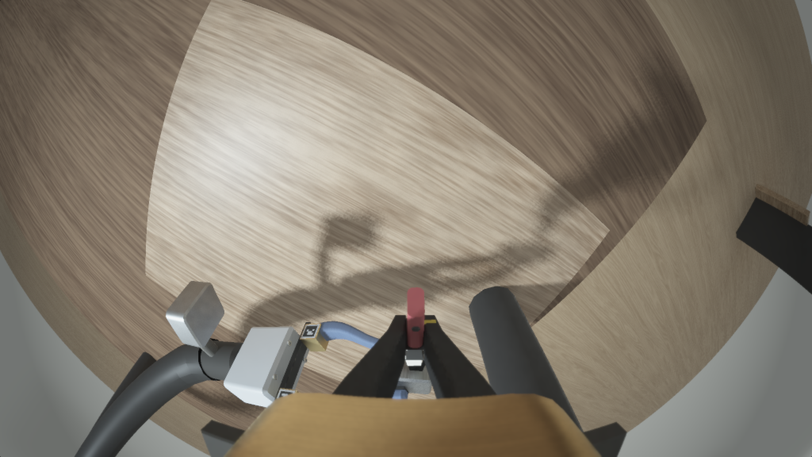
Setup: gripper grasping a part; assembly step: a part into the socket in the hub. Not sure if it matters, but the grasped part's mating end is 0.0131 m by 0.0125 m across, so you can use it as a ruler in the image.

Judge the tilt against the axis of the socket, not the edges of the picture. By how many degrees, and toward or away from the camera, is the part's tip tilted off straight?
6.3 degrees, away from the camera.

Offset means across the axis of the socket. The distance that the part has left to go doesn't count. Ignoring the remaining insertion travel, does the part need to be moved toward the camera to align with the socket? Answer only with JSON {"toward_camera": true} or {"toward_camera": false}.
{"toward_camera": false}

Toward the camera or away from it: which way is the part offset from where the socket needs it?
Toward

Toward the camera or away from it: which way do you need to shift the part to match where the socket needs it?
Away

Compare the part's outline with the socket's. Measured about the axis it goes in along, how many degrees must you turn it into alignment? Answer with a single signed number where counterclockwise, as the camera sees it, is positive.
-5.6 degrees

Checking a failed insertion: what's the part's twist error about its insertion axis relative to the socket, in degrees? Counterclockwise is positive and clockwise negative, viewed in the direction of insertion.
5.6°

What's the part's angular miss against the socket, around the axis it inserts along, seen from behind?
5.6 degrees counterclockwise

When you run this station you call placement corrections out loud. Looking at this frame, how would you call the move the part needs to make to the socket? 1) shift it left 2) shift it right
2

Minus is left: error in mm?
-1.8 mm

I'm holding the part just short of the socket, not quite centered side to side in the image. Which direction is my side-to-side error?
Leftward.
